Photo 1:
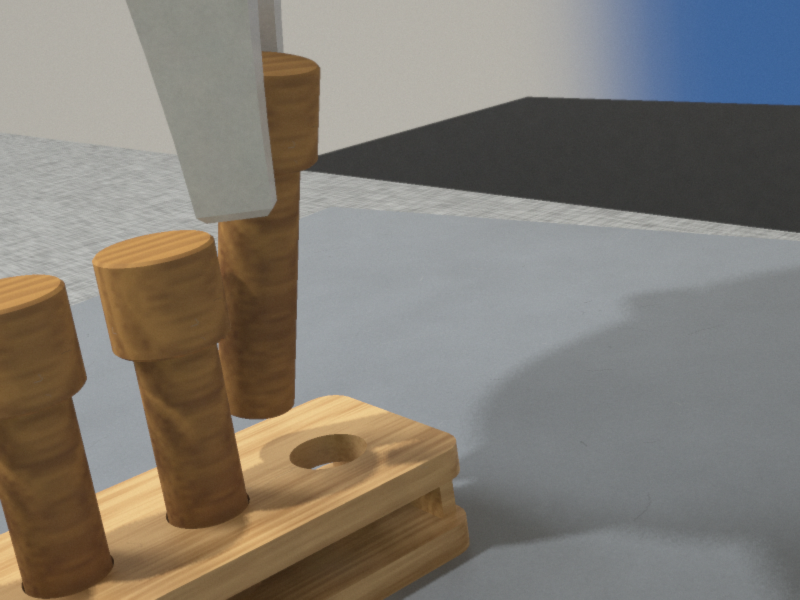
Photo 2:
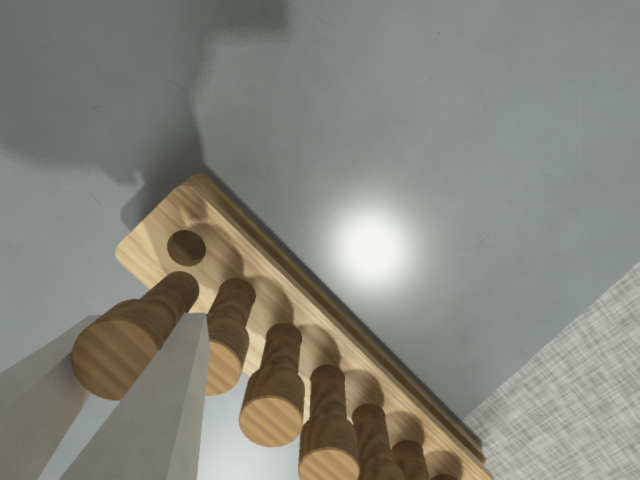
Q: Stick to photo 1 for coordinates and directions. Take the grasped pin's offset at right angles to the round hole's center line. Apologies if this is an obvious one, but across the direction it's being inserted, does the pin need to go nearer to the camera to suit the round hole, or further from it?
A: nearer
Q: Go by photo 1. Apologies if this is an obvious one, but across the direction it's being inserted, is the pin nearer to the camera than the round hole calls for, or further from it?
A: further
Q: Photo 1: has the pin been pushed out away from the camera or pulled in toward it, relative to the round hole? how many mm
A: pushed out away from the camera, 2.4 mm
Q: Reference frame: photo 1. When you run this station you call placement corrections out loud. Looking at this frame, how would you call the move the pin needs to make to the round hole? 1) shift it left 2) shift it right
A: 2
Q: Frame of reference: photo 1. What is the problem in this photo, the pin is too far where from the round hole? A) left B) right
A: A
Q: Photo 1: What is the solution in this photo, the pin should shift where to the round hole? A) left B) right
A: B
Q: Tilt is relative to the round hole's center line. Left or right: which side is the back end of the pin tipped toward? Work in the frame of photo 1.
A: Right
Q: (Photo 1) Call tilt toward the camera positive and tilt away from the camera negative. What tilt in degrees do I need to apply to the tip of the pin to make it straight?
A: +7°
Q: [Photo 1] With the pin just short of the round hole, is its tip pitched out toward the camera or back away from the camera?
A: Back away from the camera
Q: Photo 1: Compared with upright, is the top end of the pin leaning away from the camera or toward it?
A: toward
